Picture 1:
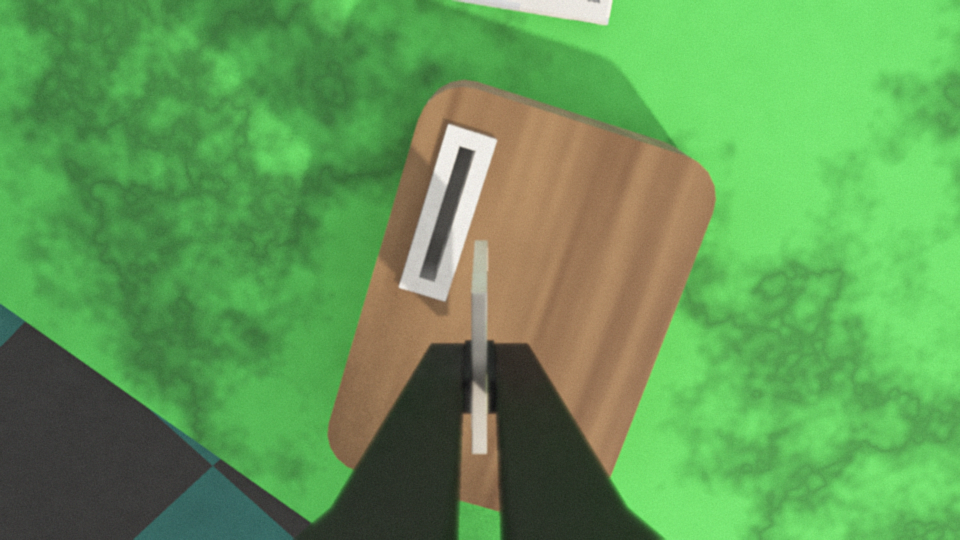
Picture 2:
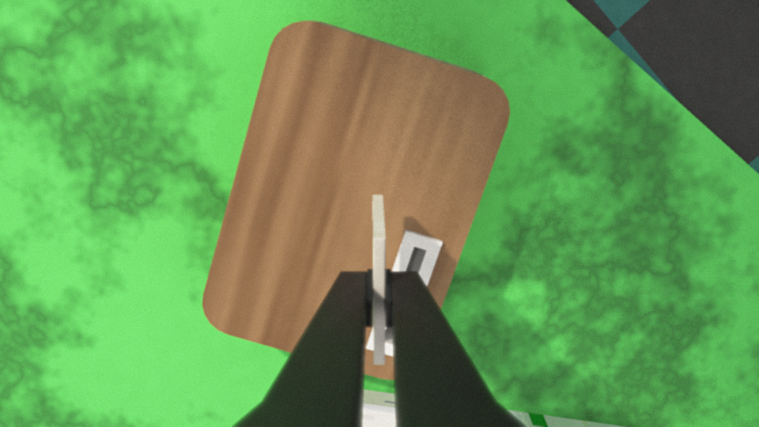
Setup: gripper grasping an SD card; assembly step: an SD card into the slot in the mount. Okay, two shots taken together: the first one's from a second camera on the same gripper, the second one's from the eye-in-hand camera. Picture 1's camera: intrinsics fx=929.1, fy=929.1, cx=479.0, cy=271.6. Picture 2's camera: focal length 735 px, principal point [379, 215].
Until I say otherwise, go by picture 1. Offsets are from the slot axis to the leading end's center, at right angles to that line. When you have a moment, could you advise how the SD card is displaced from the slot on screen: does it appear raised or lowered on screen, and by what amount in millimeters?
Lowered, 15 mm

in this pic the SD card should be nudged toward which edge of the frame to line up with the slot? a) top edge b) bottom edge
a

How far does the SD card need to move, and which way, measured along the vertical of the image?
15 mm toward the top

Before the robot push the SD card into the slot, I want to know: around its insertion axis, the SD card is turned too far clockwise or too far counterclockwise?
Too far counterclockwise

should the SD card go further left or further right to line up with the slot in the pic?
further left

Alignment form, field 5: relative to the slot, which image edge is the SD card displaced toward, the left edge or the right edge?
Right edge

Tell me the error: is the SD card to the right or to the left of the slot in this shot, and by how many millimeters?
To the right, 6 millimeters
